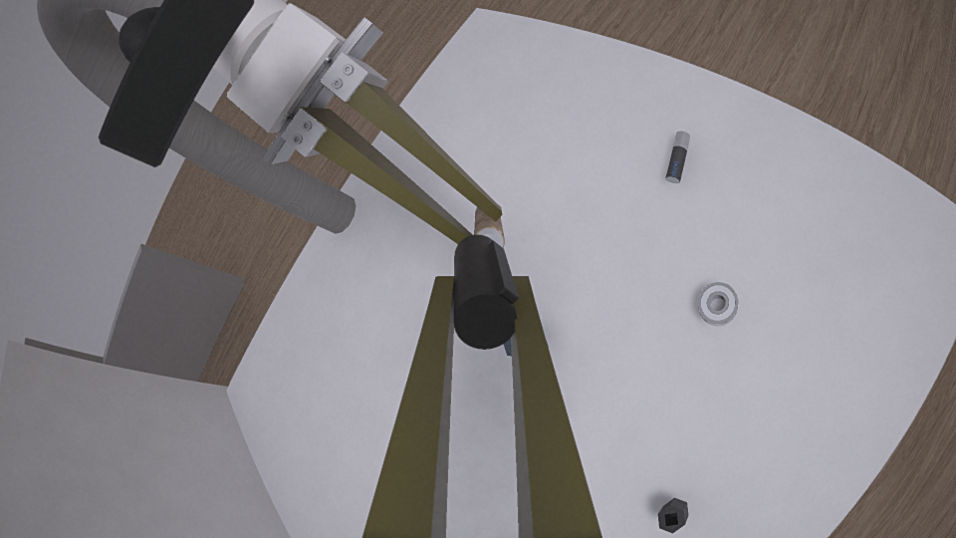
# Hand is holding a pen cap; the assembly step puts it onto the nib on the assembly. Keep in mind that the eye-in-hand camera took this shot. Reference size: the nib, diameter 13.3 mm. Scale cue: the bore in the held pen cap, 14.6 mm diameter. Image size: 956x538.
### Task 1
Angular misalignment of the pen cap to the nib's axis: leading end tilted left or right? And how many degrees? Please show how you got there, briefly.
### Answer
Leading end at (477, 255)
50 mm back along its center line: (485, 318)
If it were straight, that would be at (475, 311)
The difference has a component of 9.6 px right
At about 3.56 px/mm, that's 9.6 / 3.56 = 2.7 mm
Its back end leans asin(2.7 / 50) = 3° that way, so its leading end points left
Final answer: Left, 3 degrees

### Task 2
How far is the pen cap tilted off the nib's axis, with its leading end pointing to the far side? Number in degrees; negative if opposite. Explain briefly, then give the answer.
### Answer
Leading end at (477, 255)
50 mm back along its center line: (485, 318)
If it were straight, that would be at (475, 311)
The difference has a component of 7.2 px to the far side
At about 3.2 px/mm, that's 7.2 / 3.2 = 2.2 mm
Its back end leans asin(2.2 / 50) = 3° that way, so its leading end points to the near side
Final answer: -3

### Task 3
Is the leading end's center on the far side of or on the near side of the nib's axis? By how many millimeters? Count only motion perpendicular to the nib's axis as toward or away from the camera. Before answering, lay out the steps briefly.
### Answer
Leading end at (477, 255), nib at (489, 250)
Gap along the axis ≈ 22.2 mm
Pushed straight on, it lands at (477, 240)
Its miss has a component of 10.1 px to the near side
Scale that way ≈ 2.19 px/mm
Offset = 10.1 / 2.19 = 4.6 mm
Final answer: Near side, 4.6 mm
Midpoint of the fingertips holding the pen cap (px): (482, 284)
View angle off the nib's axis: 17 degrees
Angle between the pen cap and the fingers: 17 degrees
